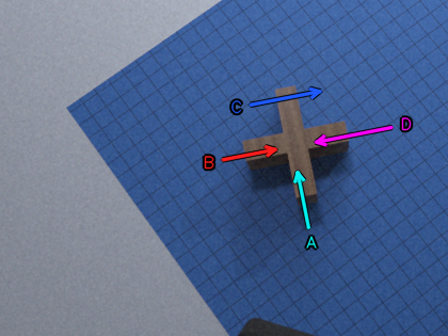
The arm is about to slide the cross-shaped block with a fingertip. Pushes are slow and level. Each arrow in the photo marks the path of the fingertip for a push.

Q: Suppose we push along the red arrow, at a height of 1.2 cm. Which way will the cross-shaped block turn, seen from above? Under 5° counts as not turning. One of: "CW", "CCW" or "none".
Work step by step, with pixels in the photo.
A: The push goes from [223, 159] to [275, 149].
In the photo, it goes mostly right.
The center of mass is at [296, 146].
The push's line passes through the center of mass.
Pushing right, through the center of mass, slides it with almost no turn.
Answer: none
